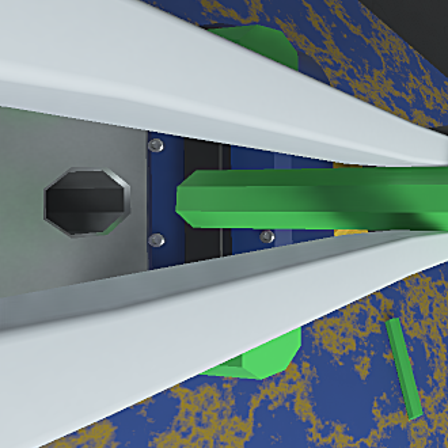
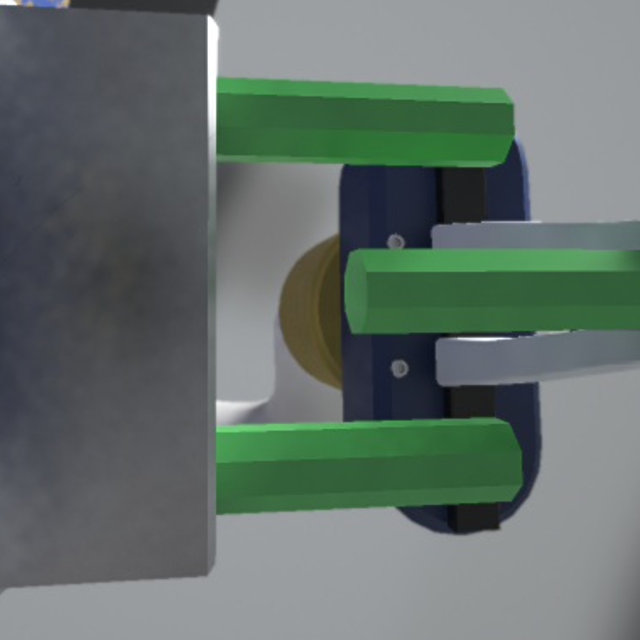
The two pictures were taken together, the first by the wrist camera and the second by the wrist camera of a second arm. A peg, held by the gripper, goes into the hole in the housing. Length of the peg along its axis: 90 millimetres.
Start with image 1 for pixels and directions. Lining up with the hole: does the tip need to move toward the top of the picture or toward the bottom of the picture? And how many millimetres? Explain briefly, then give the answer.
Tip at (206, 198), hole at (89, 201)
Gap along the axis ≈ 19.9 mm
Pushed straight in, it lands at (135, 199)
Its miss has a component of 2.0 px toward the top of the picture
Scale that way ≈ 4.75 px/mm
Offset = 2.0 / 4.75 = 0.4 mm
So: down, 0.4 mm

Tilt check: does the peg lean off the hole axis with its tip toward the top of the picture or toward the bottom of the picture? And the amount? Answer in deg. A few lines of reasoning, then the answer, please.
Tip at (206, 198)
50 mm back along its center line: (414, 198)
If it were straight, that would be at (414, 197)
The difference has a component of 1.3 px toward the bottom of the picture
At about 5.3 px/mm, that's 1.3 / 5.3 = 0.2 mm
Its back end leans asin(0.2 / 50) = 0° that way
So: 0°

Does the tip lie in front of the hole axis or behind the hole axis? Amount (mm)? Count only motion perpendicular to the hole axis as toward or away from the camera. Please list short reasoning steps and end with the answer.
Image 1: tip at (206, 198), hole at (89, 201)
Image 2: tip at (355, 292), hole at (212, 292)
Let g be the gap along the axis, d the offset away from image 1's camera, and s the offset downward in image 1
s ≈ -0.4 mm
In image 1 it looks 17.0 mm out along the axis: 0.51 g + 0.86 d = 17.0
In image 2 it looks 20.3 mm out along the axis: 1.0 g + 0.05 d = 20.3
Solving: g = 19.9 mm, d = 8.0 mm
So: behind, 8.0 mm

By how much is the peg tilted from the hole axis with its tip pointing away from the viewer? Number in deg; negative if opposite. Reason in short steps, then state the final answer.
Tip at (206, 198)
50 mm back along its center line: (414, 198)
If it were straight, that would be at (414, 197)
The difference has a component of 0.7 px toward the viewer
At about 3.48 px/mm, that's 0.7 / 3.48 = 0.2 mm
Its back end leans asin(0.2 / 50) = 0° that way
So: 0

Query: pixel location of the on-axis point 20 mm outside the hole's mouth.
(165, 201)

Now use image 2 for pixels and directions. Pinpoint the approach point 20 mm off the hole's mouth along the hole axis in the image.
(342, 291)

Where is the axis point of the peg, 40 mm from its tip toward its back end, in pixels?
(614, 290)

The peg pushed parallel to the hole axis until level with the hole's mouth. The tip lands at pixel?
(215, 292)
